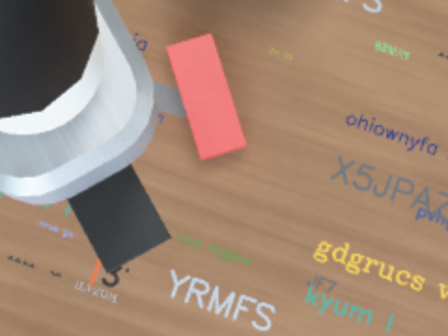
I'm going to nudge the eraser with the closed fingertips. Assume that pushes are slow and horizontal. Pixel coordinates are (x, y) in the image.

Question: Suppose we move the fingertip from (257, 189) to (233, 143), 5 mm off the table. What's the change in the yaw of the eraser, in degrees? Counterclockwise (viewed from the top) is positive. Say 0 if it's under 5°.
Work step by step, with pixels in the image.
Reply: In the image, it goes mostly up.
The center of mass is at (206, 97).
The push's line passes through the center of mass.
Pushing up, through the center of mass, slides it with almost no turn.
Answer: 0
